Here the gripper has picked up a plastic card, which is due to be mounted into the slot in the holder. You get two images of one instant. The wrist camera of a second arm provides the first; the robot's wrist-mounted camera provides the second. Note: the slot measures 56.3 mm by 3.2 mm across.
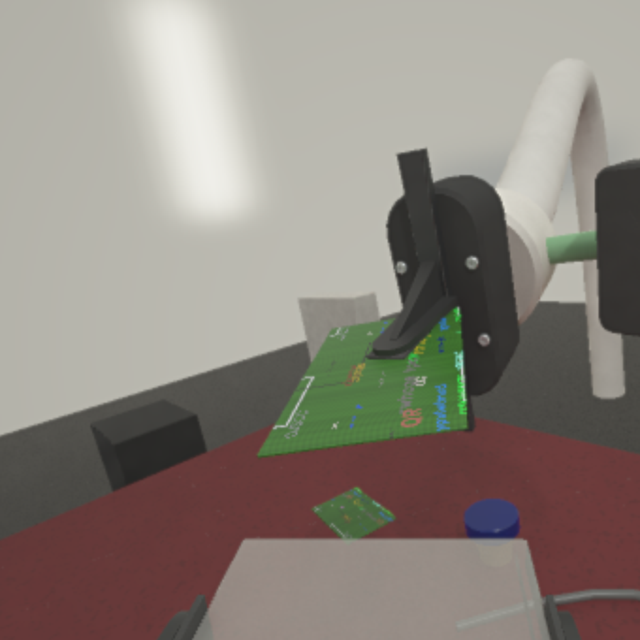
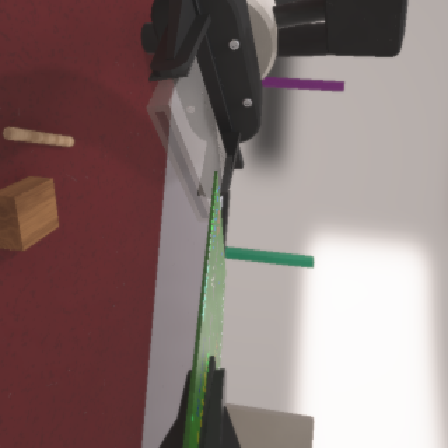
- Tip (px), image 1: x=360, y=443
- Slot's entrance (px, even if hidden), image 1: x=385, y=554
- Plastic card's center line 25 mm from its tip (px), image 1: x=374, y=392
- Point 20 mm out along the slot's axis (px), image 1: x=392, y=495
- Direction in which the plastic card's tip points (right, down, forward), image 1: [-0.03, 0.40, -0.92]
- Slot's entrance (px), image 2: x=185, y=172
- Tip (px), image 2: x=221, y=228
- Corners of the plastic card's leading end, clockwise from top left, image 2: x=214, y=173, x=217, y=173, x=225, y=269, x=223, y=269
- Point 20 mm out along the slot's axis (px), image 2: x=174, y=214
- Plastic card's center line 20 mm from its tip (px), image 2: x=216, y=281
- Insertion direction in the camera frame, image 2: [0.03, -0.67, 0.74]
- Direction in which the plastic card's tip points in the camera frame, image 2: [-0.03, -0.64, 0.77]
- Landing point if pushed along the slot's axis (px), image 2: x=227, y=183
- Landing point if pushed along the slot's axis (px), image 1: x=345, y=498
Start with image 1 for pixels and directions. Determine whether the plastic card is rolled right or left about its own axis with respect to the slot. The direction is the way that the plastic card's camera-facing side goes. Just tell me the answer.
Left
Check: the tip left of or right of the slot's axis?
Left
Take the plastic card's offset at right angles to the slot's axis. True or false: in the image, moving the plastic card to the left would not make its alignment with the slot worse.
False
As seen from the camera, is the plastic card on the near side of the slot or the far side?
near
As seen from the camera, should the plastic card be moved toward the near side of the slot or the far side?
far
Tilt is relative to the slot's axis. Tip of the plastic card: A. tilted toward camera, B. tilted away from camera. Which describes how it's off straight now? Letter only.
B
